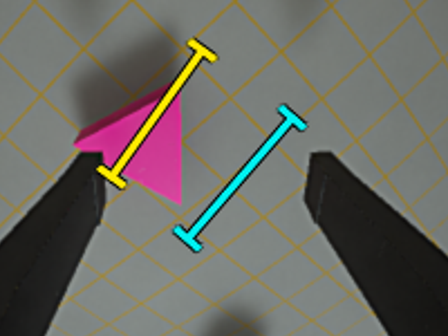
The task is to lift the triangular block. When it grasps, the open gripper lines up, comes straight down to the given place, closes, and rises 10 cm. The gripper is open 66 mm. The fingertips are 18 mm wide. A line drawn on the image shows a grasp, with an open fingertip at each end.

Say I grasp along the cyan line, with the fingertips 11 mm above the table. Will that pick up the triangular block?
No
